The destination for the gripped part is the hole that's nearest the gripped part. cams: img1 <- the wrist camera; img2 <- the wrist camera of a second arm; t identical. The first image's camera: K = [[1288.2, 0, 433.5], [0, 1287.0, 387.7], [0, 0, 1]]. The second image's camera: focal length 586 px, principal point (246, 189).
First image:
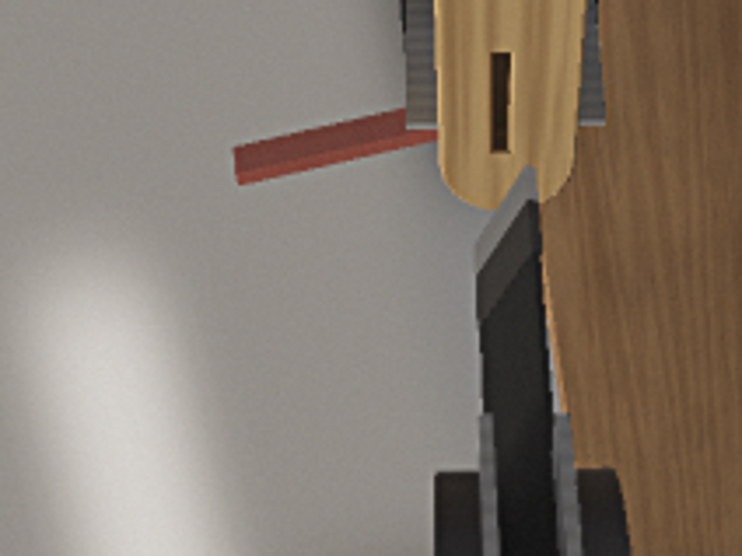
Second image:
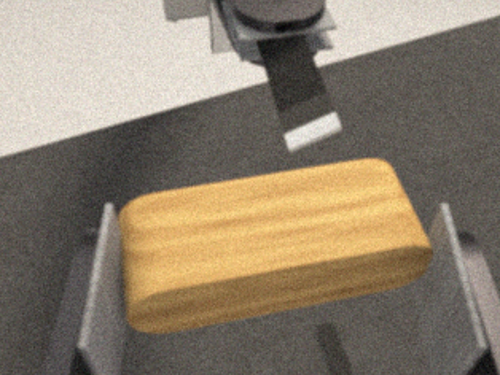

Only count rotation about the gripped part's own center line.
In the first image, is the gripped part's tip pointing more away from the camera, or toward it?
Away
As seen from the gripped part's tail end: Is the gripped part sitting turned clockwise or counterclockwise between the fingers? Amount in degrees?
Clockwise, 24°
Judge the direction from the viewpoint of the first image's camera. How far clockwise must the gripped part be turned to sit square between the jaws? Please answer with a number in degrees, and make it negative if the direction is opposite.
-24
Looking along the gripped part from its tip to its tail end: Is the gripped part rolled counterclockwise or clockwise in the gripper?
Counterclockwise
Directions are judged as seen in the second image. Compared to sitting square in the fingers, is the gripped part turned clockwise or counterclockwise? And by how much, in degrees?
Counterclockwise, 24°
